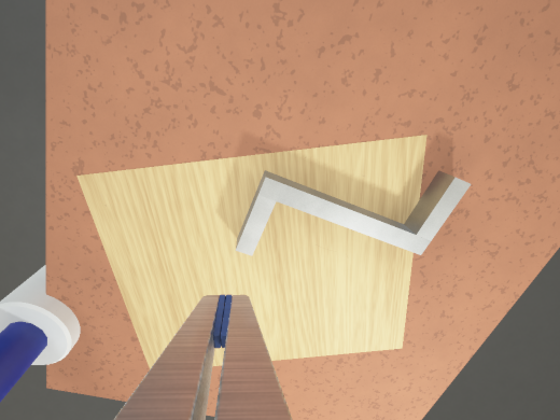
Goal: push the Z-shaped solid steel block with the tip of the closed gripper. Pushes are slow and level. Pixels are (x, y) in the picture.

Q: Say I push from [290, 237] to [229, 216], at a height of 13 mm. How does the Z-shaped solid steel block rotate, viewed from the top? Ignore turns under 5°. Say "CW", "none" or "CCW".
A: CW
